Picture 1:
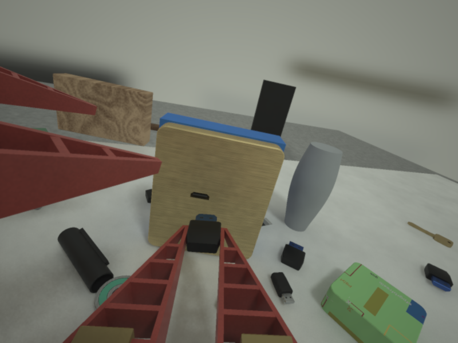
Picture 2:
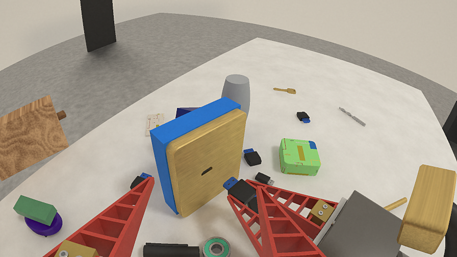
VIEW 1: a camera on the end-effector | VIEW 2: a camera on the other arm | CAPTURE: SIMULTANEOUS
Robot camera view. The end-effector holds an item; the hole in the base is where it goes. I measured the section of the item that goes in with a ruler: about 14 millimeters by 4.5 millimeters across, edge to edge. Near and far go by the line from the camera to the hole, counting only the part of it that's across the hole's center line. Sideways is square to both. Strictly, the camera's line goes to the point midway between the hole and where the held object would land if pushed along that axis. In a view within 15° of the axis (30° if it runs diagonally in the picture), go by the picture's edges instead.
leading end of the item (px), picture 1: (206, 216)
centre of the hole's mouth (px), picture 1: (200, 195)
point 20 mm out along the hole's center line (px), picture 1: (196, 210)
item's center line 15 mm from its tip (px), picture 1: (204, 231)
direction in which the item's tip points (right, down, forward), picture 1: [0.00, -0.43, 0.90]
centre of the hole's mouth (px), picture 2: (207, 170)
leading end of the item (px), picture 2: (227, 180)
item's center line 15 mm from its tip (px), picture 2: (239, 190)
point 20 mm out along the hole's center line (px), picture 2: (221, 182)
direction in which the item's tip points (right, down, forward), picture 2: [-0.71, -0.47, 0.52]
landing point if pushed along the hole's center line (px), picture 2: (212, 168)
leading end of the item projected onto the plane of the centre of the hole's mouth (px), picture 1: (209, 199)
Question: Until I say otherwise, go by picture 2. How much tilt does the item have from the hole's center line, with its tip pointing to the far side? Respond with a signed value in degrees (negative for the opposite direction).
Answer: -1
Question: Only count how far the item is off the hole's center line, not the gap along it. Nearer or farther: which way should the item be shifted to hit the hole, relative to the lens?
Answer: Nearer
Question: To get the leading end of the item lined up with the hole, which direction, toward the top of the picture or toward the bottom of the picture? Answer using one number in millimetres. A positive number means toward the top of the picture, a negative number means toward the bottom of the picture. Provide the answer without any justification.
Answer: -5
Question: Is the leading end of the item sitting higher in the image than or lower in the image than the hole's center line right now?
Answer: higher
